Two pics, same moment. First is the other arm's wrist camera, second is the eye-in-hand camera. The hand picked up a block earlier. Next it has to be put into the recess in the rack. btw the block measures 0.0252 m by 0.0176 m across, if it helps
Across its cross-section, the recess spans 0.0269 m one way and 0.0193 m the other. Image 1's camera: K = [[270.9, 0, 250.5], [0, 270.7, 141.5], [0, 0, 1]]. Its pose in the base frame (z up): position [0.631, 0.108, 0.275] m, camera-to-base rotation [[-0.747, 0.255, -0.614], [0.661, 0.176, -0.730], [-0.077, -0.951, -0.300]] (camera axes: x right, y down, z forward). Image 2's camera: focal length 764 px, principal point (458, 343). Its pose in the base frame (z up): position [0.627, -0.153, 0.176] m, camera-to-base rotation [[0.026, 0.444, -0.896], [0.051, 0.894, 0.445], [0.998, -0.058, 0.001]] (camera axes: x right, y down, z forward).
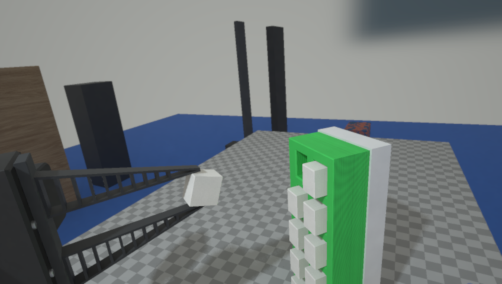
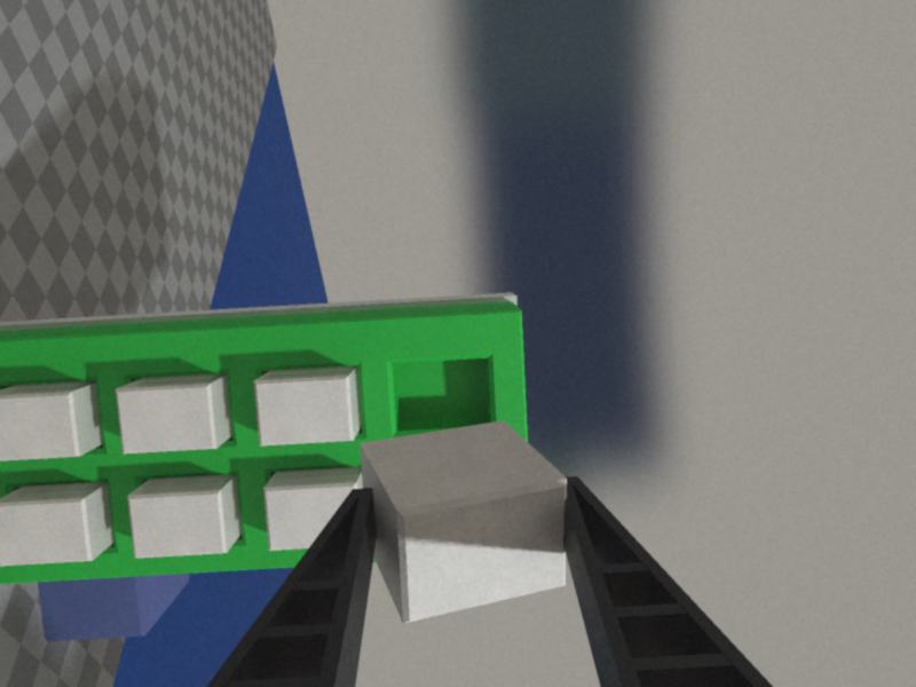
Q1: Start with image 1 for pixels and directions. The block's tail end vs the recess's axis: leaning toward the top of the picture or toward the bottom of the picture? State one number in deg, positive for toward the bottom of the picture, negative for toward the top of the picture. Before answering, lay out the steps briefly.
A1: Leading end at (216, 186)
20 mm back along its center line: (194, 187)
If it were straight, that would be at (193, 192)
The difference has a component of 4.9 px toward the top of the picture
At about 1.22 px/mm, that's 4.9 / 1.22 = 4.0 mm
Its tail end leans asin(4.0 / 20) = 12° that way, so its leading end points toward the bottom of the picture
=> -12
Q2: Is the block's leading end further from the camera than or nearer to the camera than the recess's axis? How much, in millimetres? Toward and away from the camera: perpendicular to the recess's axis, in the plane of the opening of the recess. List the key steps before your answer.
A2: Leading end at (216, 186), recess at (301, 166)
Gap along the axis ≈ 83.2 mm
Pushed straight in, it lands at (300, 166)
Its miss has a component of 0.7 px further from the camera
Scale that way ≈ 0.5 px/mm
Offset = 0.7 / 0.5 = 1.4 mm
=> 1.4 mm further
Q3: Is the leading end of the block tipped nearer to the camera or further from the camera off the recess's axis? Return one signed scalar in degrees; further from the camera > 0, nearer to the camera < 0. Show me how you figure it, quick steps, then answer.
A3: If it were straight, the block would be seen about 80° from end-on
It's seen about 63° from end-on
Its tail end leans 80 - 63 = 17° nearer to the camera, so its leading end points further from the camera
=> 17
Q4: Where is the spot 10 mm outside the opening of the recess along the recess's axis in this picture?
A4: (291, 169)
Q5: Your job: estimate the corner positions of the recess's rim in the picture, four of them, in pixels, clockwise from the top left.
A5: (295, 150), (306, 156), (306, 183), (296, 176)
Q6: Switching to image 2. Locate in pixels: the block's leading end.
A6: (434, 477)
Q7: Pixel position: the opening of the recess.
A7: (442, 395)
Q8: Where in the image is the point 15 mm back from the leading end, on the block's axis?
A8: (463, 518)
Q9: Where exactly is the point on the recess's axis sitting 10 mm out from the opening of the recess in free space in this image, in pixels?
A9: (441, 402)
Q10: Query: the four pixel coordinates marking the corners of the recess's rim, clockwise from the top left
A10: (391, 364), (488, 358), (491, 426), (396, 432)
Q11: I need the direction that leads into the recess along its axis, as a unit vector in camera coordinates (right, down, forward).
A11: [-0.01, -0.12, 0.99]
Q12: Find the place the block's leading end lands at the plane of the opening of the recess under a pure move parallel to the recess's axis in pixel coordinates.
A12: (441, 390)
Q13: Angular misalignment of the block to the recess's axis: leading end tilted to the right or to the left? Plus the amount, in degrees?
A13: 18° left
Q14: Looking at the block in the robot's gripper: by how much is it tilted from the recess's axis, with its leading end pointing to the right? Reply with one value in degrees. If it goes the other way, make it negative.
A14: -18
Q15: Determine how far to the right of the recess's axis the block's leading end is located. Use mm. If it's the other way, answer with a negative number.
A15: -0.2
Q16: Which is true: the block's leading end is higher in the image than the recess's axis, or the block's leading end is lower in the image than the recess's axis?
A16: Higher
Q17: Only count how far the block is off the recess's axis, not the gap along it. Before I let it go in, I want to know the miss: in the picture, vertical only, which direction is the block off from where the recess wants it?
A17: Up
